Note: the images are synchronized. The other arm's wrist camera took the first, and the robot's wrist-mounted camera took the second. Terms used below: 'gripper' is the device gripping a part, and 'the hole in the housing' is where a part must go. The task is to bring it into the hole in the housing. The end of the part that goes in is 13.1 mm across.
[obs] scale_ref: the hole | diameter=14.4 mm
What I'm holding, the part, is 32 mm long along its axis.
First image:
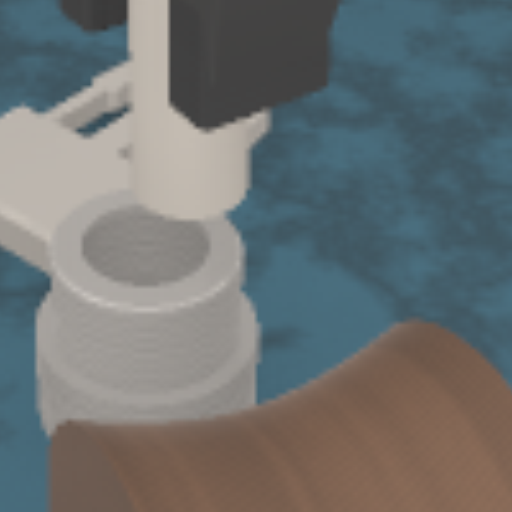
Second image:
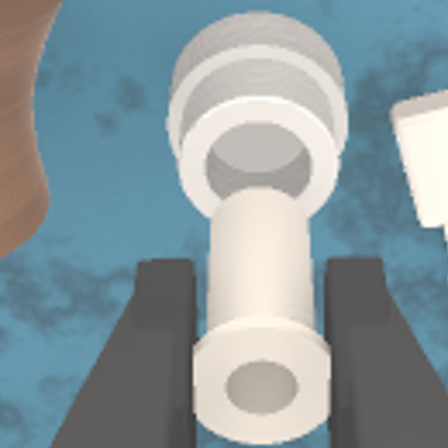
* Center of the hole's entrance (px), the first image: (145, 244)
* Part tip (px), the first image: (189, 183)
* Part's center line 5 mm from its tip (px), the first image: (189, 146)
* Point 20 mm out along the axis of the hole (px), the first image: (144, 92)
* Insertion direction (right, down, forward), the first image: [0.02, 0.90, 0.43]
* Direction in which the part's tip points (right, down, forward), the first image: [0.02, 0.90, 0.43]
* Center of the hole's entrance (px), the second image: (258, 168)
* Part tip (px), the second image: (259, 228)
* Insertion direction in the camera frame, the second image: [-0.02, -0.66, 0.75]
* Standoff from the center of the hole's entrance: 0.006 m
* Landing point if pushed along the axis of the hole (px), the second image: (259, 204)
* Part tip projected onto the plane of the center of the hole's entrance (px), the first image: (188, 226)
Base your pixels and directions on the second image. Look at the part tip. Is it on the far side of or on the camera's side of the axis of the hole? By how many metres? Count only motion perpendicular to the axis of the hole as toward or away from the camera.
Far side, 0.006 m
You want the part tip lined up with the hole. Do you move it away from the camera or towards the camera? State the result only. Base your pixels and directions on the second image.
Towards
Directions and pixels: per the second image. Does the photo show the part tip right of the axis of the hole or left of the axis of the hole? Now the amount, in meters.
0.000 m
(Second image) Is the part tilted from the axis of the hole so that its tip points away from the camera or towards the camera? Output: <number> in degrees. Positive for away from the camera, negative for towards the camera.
0
